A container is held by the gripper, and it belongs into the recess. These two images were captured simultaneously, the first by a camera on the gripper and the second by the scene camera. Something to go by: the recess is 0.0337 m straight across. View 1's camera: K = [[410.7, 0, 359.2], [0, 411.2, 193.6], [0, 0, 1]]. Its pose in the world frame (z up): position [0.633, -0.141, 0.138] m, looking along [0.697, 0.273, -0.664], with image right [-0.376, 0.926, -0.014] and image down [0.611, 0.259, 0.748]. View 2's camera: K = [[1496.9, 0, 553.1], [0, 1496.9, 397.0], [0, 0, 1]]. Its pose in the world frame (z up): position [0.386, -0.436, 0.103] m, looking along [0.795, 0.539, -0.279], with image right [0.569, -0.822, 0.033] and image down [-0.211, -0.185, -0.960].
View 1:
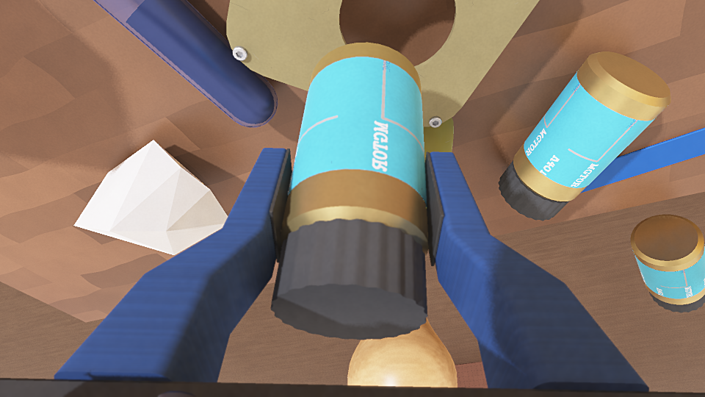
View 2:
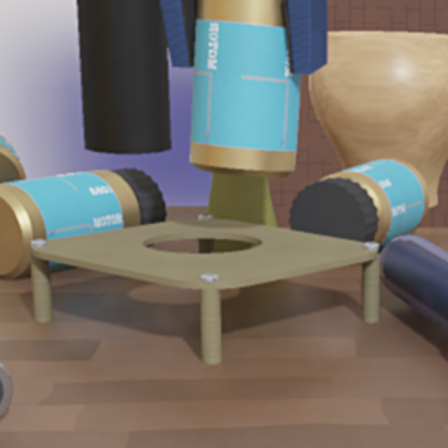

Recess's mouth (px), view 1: (397, 21)
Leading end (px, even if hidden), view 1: (365, 86)
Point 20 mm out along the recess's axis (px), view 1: (400, 58)
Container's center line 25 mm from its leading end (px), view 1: (360, 155)
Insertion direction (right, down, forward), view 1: [0.01, -0.75, 0.66]
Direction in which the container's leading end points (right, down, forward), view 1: [0.06, -0.81, 0.59]
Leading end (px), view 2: (242, 172)
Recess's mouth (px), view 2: (202, 242)
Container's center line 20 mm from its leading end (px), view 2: (246, 102)
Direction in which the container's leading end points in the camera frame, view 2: [-0.10, 0.98, 0.20]
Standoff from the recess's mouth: 20 mm
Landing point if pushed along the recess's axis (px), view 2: (244, 239)
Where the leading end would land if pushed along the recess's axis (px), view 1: (365, 49)
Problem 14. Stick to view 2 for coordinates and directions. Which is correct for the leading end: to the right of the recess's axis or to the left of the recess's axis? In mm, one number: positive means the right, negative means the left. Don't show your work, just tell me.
12
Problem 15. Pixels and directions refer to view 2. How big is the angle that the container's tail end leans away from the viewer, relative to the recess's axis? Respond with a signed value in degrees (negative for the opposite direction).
4
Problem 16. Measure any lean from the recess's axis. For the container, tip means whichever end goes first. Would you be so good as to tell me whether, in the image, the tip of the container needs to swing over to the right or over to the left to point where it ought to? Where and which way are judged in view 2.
It needs to swing 5° over to the right.
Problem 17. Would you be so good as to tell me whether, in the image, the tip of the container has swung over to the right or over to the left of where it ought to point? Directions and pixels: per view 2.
It has swung 5° over to the left.
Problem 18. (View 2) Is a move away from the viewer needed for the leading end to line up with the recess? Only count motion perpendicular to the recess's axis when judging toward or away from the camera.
No
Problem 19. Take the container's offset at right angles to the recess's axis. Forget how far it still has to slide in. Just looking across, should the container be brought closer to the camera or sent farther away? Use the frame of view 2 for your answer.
closer
